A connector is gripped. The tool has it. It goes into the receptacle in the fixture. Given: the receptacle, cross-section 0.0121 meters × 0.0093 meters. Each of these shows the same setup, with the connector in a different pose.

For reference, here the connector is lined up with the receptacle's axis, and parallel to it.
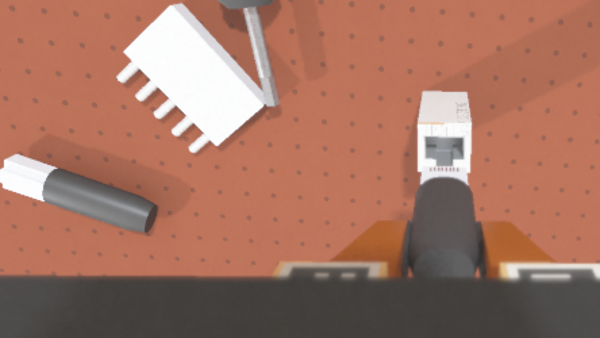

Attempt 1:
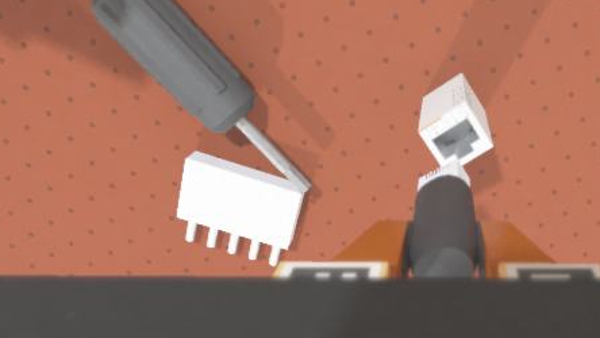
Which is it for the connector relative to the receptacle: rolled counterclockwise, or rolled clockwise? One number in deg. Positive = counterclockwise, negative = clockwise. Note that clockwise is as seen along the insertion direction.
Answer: -2.4
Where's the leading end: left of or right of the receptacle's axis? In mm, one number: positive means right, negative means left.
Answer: -3.5
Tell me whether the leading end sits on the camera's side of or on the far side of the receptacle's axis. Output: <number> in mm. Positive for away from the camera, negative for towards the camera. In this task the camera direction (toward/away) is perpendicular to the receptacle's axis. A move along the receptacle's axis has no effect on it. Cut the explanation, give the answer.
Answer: 5.0
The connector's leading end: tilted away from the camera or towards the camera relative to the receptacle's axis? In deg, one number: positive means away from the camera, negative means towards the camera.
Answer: 0.0
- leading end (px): [444, 178]
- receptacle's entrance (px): [456, 139]

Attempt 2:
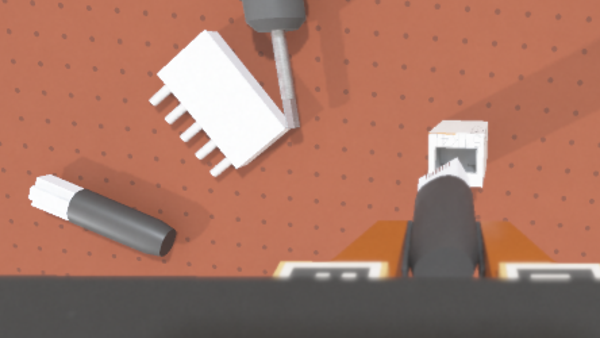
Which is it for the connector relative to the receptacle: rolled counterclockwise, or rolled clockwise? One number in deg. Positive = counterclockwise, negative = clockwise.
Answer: 30.8
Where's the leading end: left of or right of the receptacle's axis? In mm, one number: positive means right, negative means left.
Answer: -1.7
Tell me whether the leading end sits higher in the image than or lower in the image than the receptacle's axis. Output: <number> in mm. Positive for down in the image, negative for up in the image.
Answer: 2.2
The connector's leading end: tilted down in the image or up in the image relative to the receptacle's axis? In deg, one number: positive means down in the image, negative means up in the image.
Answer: -10.1
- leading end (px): [444, 178]
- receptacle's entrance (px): [455, 160]

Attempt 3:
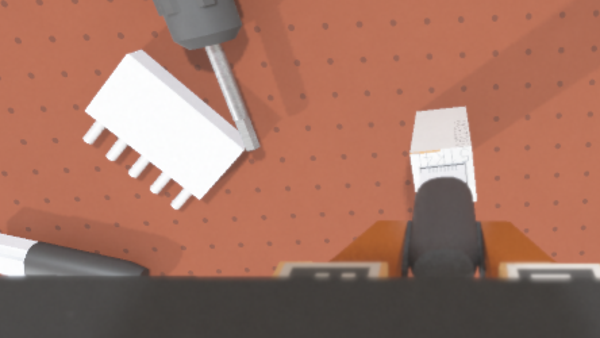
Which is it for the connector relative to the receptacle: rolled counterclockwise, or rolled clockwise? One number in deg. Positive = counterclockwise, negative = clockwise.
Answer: 0.0
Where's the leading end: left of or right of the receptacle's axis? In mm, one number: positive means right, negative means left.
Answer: 0.1
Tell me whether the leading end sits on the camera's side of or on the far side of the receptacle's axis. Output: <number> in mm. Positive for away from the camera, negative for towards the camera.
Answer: 0.0
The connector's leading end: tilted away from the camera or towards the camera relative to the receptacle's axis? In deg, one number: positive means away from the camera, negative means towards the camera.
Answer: 0.1
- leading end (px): [444, 178]
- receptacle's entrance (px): [444, 177]

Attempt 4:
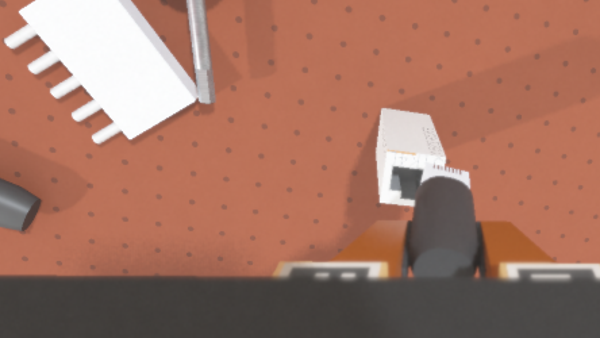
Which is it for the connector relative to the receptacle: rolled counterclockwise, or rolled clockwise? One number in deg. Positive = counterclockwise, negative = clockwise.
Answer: -3.9
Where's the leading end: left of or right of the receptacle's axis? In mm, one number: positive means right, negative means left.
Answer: 8.4
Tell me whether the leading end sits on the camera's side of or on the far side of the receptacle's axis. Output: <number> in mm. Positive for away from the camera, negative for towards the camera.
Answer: -0.8
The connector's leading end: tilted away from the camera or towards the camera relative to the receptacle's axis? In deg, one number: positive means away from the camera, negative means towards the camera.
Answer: 2.9
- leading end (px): [444, 178]
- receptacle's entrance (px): [412, 180]

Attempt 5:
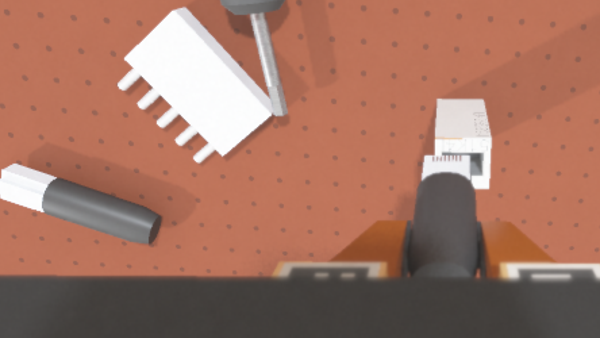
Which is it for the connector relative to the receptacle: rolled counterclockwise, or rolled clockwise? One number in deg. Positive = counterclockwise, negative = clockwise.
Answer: 1.9
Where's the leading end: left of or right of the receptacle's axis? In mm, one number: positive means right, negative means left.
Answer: -4.2
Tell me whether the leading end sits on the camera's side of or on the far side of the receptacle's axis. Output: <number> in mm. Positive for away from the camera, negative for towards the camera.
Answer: -5.2
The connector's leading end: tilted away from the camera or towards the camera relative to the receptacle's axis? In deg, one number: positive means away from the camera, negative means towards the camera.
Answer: -5.0
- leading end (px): [447, 166]
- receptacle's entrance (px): [462, 164]
